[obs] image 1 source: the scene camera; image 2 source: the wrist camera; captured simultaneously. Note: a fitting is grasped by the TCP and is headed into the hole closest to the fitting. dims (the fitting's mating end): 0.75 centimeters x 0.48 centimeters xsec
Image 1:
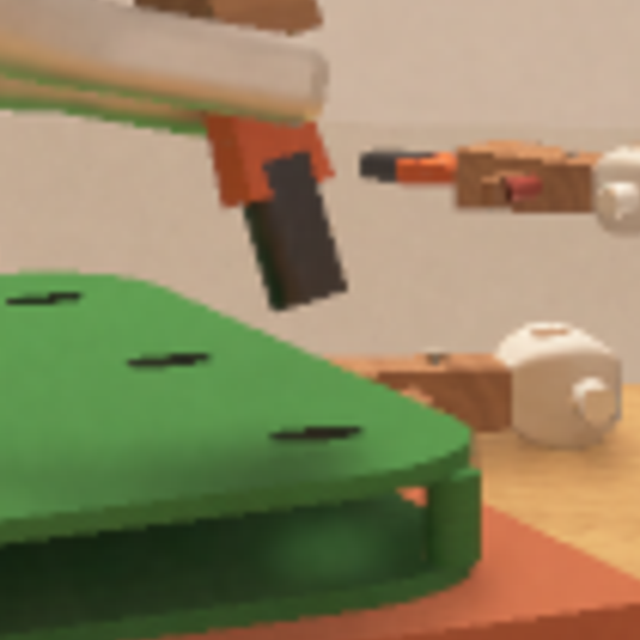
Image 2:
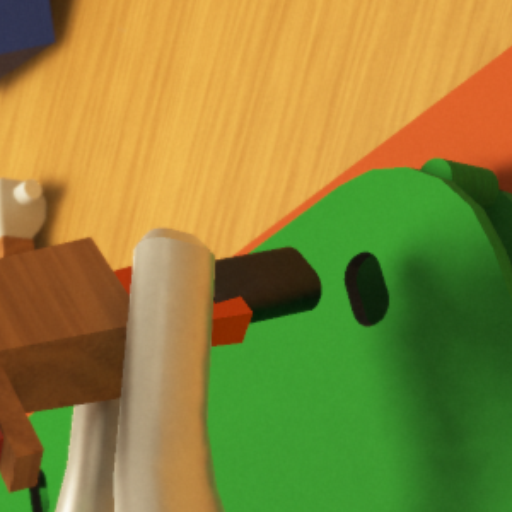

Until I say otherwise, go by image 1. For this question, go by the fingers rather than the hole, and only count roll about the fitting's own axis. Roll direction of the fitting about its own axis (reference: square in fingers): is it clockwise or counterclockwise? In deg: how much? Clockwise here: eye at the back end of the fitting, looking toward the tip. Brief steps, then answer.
Across its tip, its midline runs from (279, 311) to (340, 292)
Square in the fingers, that would run from (271, 313) to (349, 290)
So it's rolled about 24° counterclockwise
So: counterclockwise, 24°
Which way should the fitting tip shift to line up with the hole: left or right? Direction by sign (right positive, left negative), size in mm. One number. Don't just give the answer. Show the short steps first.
Tip at (310, 302), hole at (316, 434)
Gap along the axis ≈ 12.3 mm
Pushed straight in, it lands at (315, 441)
Its miss has a component of 0.8 px left
Scale that way ≈ 11.42 px/mm
Offset = 0.8 / 11.42 = 0.1 mm
So: +0.1
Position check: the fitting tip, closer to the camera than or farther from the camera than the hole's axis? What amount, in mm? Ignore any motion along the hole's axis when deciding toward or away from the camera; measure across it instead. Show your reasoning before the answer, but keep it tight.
Image 1: tip at (310, 302), hole at (316, 434)
Image 2: tip at (301, 277), hole at (366, 289)
Let g be the gap along the axis, d the offset away from image 1's camera, and s the offset to the right in image 1
s ≈ -0.1 mm
In image 1 it looks 11.5 mm out along the axis: 0.98 g + 0.21 d = 11.5
In image 2 it looks 6.7 mm out along the axis: 0.71 g + 0.7 d + 0.11 s = 6.7
Solving: g = 12.4 mm, d = -3.0 mm
So: closer, 3.0 mm
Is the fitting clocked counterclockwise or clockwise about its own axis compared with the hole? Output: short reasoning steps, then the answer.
Across its tip, its midline runs from (279, 311) to (340, 292)
Matched to the hole, that would run from (271, 313) to (349, 290)
So it's rolled about 23° counterclockwise
So: counterclockwise
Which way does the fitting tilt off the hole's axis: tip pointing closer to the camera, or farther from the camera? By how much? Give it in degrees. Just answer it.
closer, 9°
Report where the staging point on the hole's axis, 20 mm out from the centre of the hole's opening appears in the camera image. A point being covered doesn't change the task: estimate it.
(307, 209)
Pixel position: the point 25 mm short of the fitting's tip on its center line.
(230, 23)
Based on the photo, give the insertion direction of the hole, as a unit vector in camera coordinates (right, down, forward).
[0.04, 0.97, 0.22]
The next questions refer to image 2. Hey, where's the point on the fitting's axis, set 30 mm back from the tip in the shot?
(36, 330)
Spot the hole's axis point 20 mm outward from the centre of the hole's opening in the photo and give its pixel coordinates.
(227, 272)
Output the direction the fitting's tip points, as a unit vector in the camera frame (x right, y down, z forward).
[0.88, -0.14, 0.45]
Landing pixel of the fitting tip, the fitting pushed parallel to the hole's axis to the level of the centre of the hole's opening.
(384, 287)
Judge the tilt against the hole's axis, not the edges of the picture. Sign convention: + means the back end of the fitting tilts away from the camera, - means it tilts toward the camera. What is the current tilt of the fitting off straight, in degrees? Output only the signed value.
+6
